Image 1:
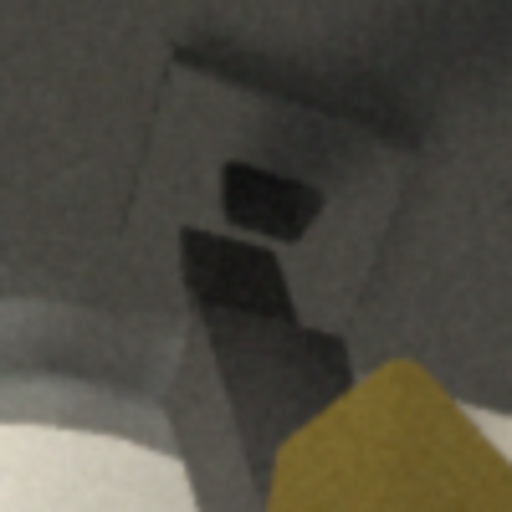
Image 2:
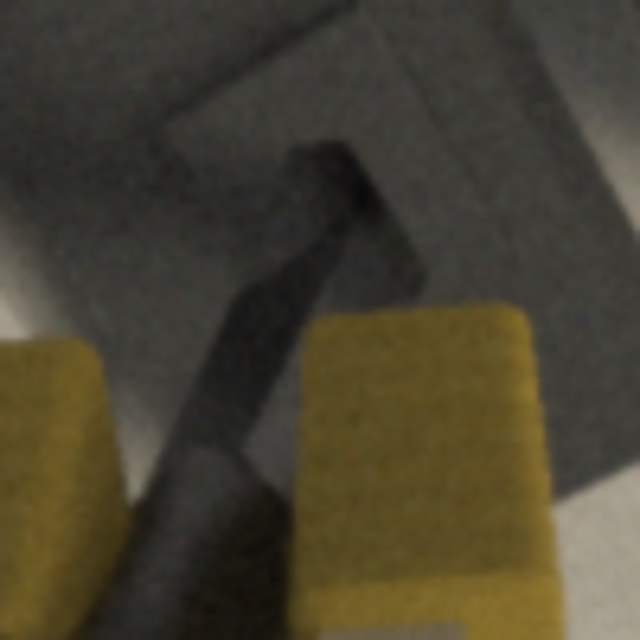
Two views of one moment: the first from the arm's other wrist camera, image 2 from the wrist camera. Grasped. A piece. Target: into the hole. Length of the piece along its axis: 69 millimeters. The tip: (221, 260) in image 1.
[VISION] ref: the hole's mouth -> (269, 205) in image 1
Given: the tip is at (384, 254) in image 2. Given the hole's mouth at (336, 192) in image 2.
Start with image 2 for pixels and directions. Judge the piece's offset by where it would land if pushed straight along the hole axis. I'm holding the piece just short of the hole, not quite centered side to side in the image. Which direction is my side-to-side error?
Rightward.
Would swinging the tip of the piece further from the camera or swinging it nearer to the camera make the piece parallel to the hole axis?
nearer
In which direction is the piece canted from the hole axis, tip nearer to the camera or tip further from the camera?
further
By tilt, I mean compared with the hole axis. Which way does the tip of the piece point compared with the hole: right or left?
Right
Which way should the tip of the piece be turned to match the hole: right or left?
Left
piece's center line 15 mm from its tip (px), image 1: (251, 364)
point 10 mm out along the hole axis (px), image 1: (277, 261)
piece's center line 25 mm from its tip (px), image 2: (320, 380)
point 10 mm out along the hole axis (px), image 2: (320, 243)
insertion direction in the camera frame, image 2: [0.03, -0.54, 0.84]
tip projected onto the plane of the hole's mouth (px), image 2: (393, 217)
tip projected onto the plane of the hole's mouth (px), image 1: (217, 219)
